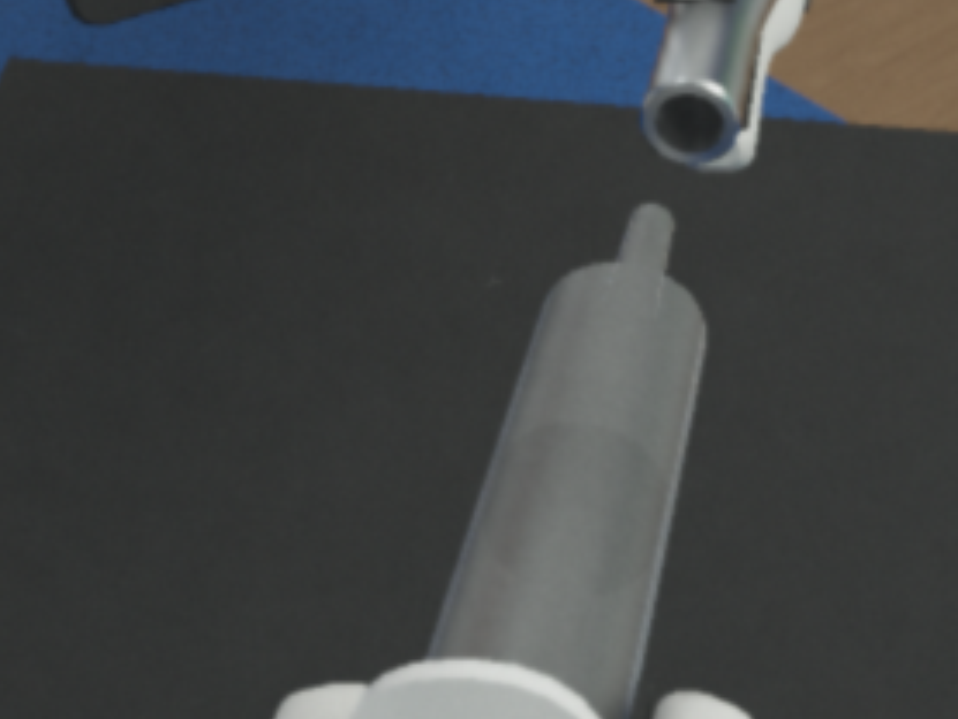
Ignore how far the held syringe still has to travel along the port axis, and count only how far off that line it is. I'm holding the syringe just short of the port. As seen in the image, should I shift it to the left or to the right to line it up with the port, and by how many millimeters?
To the right, 1.3 mm
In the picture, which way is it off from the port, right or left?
left
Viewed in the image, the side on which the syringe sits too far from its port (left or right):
Left
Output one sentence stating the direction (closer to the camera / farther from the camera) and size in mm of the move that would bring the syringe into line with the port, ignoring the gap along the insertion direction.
Move it 10.2 mm closer to the camera.
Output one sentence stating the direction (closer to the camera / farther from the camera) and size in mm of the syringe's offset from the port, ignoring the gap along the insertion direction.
The syringe is 10.2 mm farther from the camera.
